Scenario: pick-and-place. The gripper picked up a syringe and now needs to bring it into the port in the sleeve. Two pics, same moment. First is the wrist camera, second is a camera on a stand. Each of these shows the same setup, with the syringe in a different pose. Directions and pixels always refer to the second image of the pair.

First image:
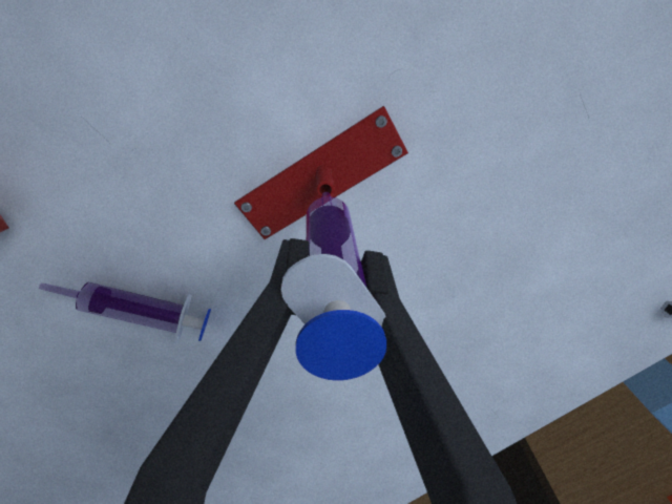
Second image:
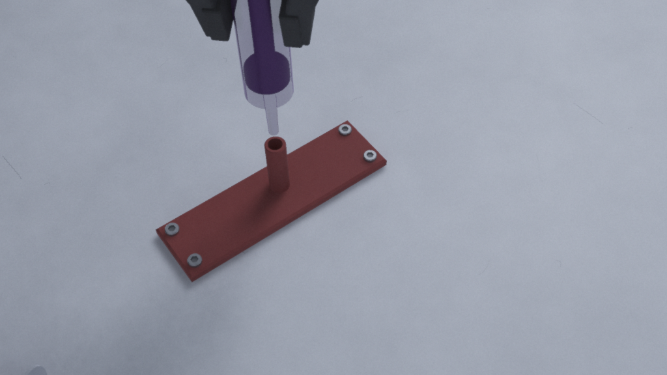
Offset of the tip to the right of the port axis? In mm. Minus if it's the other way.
0.0
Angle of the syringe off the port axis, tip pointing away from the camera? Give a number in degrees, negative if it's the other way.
0.0
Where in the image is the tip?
(273, 131)
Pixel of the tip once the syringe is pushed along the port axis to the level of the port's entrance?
(275, 144)
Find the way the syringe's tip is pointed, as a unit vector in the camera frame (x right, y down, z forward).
[0.01, 0.58, 0.81]

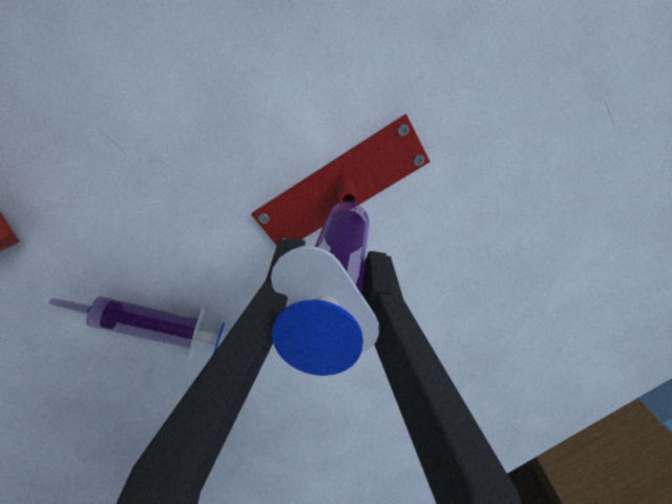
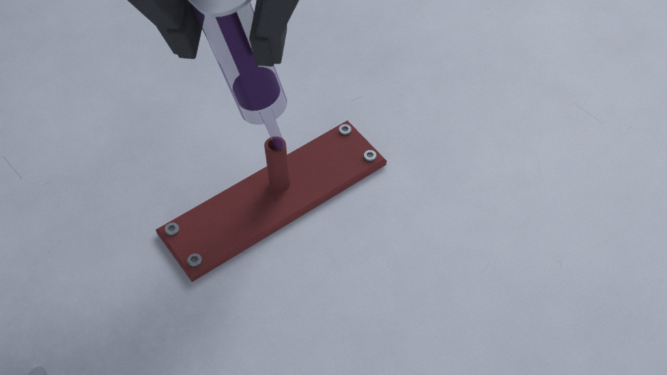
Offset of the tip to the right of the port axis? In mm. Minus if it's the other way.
2.0
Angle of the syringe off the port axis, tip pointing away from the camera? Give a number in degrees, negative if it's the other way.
-2.6
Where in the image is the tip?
(280, 145)
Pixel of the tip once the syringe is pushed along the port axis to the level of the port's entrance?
(280, 147)
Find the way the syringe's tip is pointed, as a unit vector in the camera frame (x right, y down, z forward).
[0.21, 0.59, 0.78]

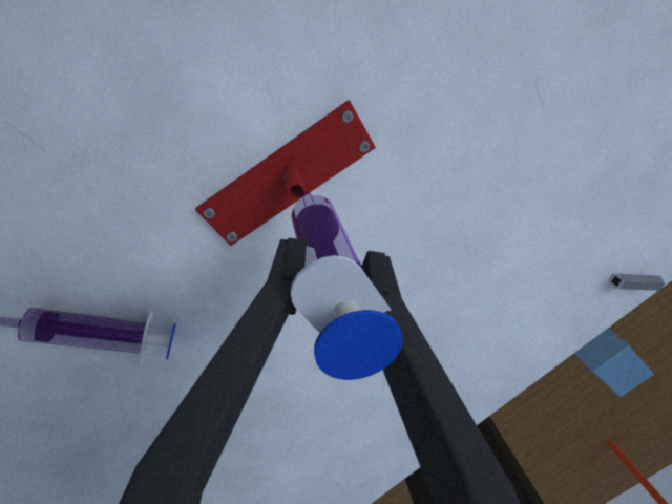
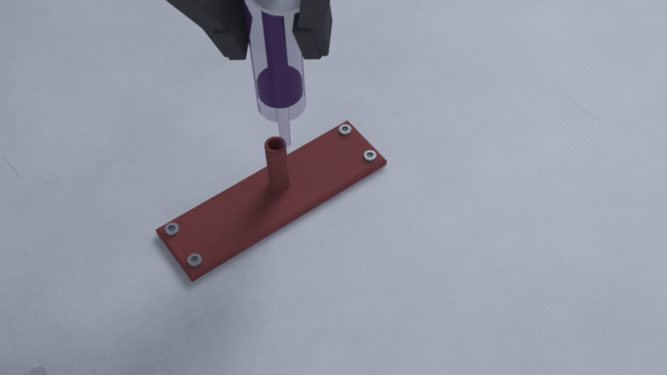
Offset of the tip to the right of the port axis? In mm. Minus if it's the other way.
4.4
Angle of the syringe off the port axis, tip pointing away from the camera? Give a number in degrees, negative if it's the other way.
-0.1
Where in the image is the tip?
(285, 143)
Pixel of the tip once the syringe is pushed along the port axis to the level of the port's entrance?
(286, 146)
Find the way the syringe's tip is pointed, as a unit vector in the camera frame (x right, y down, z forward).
[0.02, 0.58, 0.81]

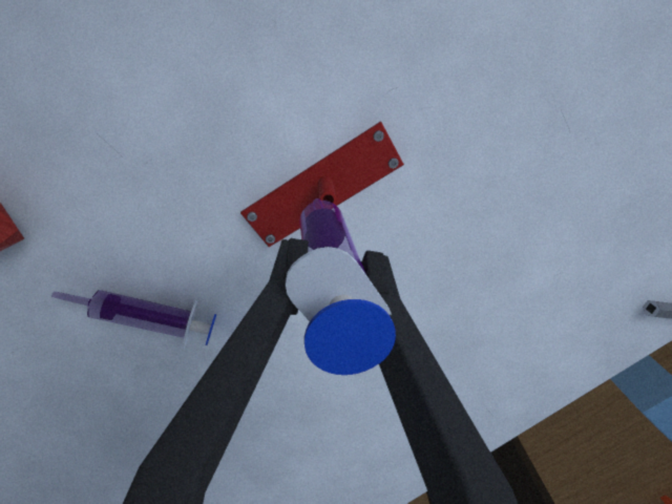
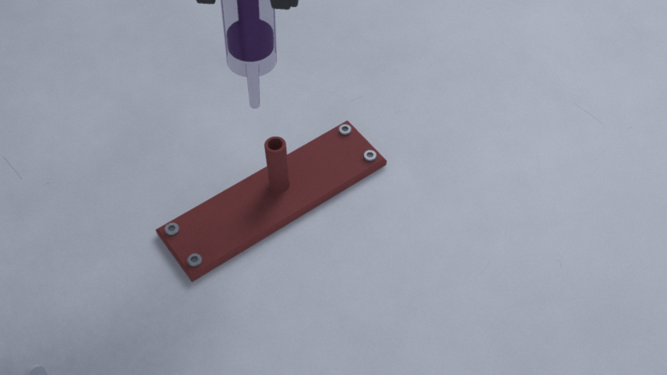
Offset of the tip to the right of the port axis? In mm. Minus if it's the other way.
-6.2
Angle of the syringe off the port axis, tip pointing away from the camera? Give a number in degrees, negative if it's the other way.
-1.9
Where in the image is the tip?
(254, 105)
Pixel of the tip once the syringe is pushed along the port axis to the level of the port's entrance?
(258, 134)
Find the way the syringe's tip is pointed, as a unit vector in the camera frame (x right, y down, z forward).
[-0.03, 0.61, 0.79]

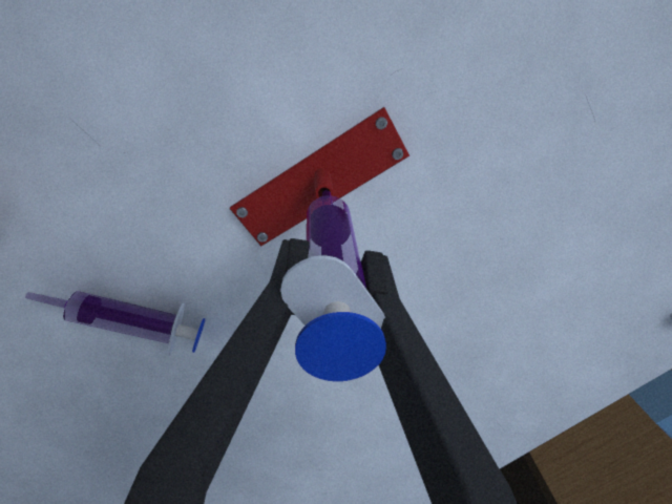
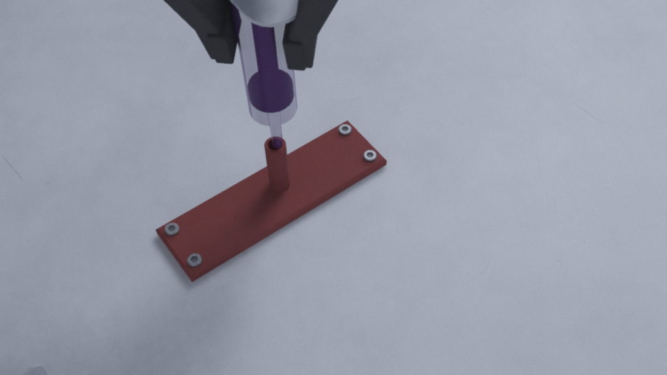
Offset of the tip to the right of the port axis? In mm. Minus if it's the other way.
1.1
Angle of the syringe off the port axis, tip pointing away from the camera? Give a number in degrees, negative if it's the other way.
2.1
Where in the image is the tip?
(277, 144)
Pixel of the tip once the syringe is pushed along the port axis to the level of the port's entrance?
(277, 144)
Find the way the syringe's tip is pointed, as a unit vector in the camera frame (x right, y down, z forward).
[0.02, 0.55, 0.83]

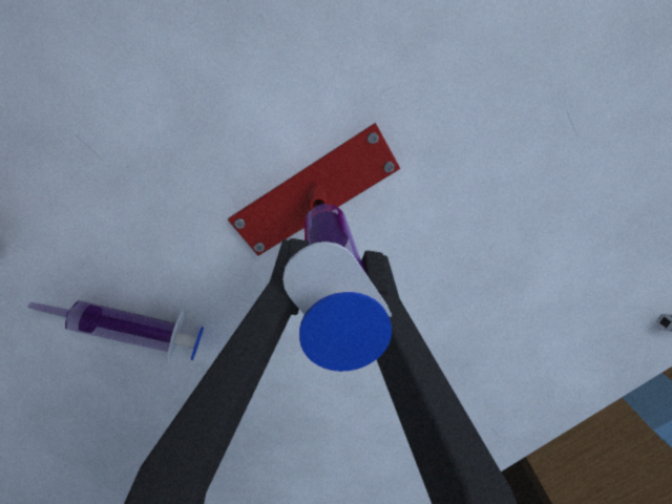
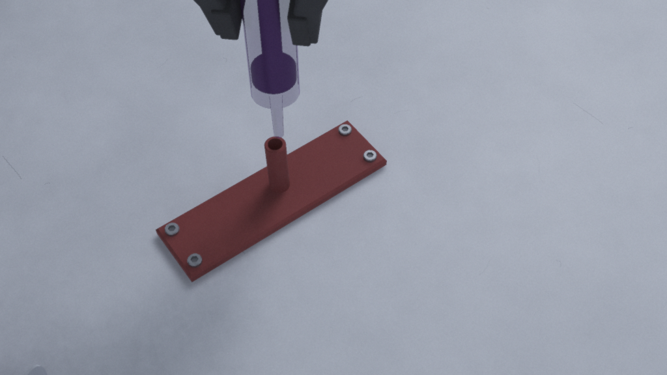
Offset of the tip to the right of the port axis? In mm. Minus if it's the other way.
2.0
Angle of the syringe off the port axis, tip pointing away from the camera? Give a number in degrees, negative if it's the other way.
-2.9
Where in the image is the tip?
(278, 134)
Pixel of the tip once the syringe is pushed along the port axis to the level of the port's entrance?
(279, 142)
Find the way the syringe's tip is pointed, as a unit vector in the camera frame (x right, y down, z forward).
[0.00, 0.62, 0.78]
